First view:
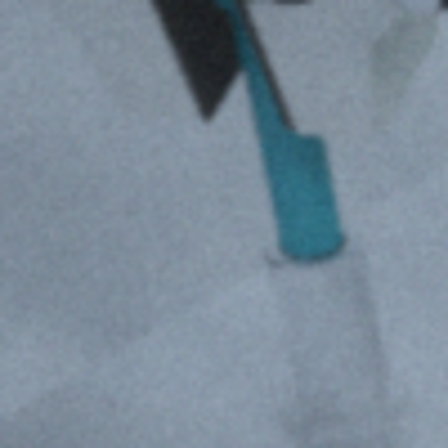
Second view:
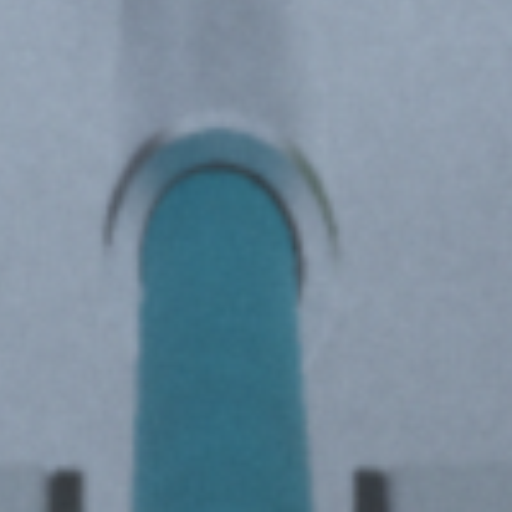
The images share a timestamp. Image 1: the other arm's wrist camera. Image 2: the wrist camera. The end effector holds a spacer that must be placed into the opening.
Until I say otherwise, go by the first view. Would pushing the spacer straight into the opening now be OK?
Yes. It's lined up and straight, so guide it straight in.
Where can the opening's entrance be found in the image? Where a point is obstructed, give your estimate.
(313, 243)
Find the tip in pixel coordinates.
(312, 241)
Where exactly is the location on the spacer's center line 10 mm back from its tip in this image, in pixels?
(294, 153)
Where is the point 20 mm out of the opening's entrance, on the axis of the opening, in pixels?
(276, 63)
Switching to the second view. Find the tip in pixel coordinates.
(217, 265)
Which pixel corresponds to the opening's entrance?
(220, 265)
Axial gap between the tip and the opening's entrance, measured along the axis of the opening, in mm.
0.2 mm
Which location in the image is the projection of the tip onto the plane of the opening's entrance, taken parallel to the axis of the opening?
(217, 262)
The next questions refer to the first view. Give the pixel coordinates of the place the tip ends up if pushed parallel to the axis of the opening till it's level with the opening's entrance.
(312, 242)
